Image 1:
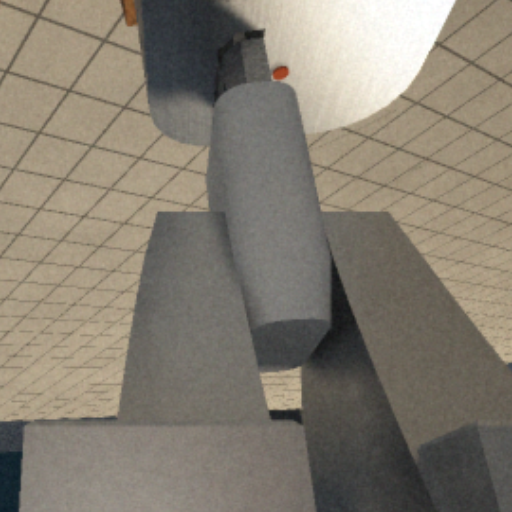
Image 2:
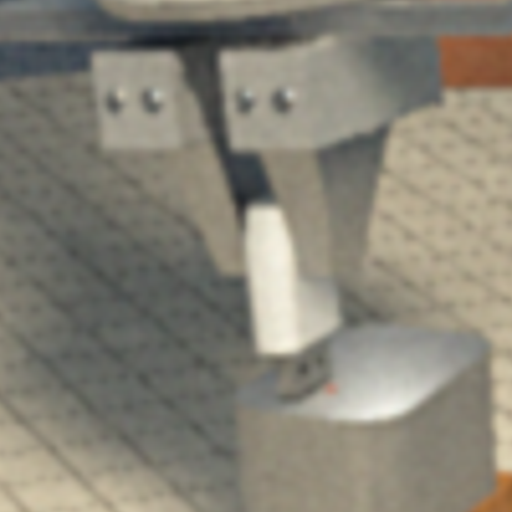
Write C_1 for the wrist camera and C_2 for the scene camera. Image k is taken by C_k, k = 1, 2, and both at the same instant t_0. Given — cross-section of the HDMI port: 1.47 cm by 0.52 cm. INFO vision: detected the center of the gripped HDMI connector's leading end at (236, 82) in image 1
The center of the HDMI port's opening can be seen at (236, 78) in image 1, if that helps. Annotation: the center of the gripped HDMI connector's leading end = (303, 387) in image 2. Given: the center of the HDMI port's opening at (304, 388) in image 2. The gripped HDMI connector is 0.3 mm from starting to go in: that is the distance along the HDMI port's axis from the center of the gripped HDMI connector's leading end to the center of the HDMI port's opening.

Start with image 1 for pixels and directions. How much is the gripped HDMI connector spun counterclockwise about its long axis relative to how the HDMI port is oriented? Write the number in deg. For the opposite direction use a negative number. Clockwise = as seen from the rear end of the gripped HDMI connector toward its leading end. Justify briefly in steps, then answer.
Across its leading end, its midline runs from (218, 83) to (255, 80)
Matched to the HDMI port, that would run from (218, 84) to (255, 80)
So it's rolled about 2° clockwise
So: -2
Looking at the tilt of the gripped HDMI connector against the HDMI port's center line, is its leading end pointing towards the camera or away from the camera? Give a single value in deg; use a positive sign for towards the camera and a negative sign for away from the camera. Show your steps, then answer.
Leading end at (236, 82)
30 mm back along its center line: (272, 302)
If it were straight, that would be at (285, 302)
The difference has a component of 2.5 px towards the camera
At about 3.25 px/mm, that's 2.5 / 3.25 = 0.8 mm
Its rear end leans asin(0.8 / 30) = 2° that way, so its leading end points away from the camera
So: -2
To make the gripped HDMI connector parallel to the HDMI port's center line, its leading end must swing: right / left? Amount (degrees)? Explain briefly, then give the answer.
Leading end at (236, 82)
30 mm back along its center line: (272, 302)
If it were straight, that would be at (285, 302)
The difference has a component of 12.5 px left
At about 9.91 px/mm, that's 12.5 / 9.91 = 1.3 mm
Its rear end leans asin(1.3 / 30) = 2° that way, so its leading end points right
So: 2° left
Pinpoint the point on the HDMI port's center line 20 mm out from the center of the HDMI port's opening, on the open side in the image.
(266, 216)
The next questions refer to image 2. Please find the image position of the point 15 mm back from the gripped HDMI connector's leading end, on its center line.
(294, 306)
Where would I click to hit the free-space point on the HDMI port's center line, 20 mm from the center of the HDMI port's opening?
(296, 281)
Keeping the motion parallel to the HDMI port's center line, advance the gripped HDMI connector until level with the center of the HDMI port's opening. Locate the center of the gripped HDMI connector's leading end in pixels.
(303, 388)
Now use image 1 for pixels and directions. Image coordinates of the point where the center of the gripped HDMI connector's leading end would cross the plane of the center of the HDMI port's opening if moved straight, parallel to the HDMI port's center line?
(236, 80)
